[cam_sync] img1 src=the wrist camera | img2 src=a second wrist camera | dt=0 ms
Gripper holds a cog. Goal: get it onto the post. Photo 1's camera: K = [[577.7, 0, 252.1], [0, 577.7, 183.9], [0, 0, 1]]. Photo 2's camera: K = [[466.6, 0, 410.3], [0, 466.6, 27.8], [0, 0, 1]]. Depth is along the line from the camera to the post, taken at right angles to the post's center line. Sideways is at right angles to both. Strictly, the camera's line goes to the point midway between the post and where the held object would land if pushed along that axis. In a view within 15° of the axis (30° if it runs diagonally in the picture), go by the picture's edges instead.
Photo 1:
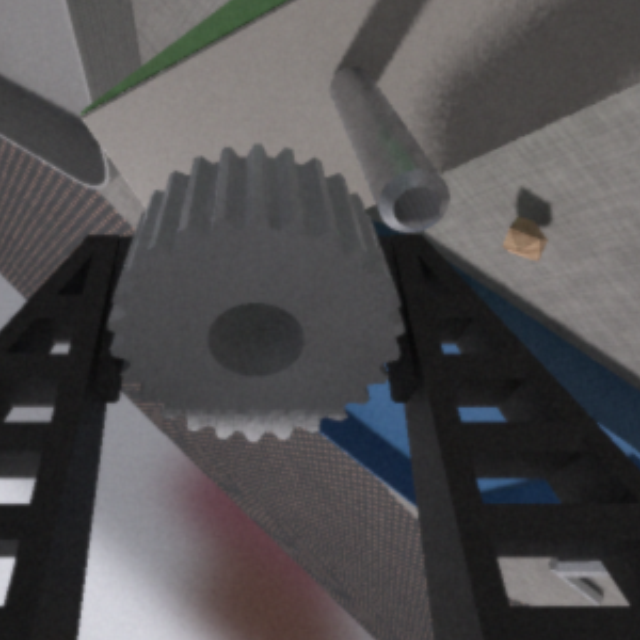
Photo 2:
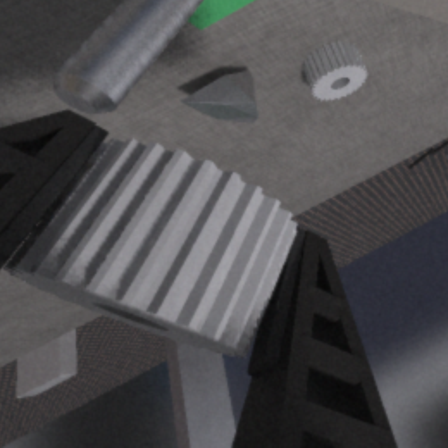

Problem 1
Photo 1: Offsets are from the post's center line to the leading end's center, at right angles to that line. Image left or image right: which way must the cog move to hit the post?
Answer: Image right

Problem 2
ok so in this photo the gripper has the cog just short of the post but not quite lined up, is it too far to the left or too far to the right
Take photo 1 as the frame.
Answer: too far to the left
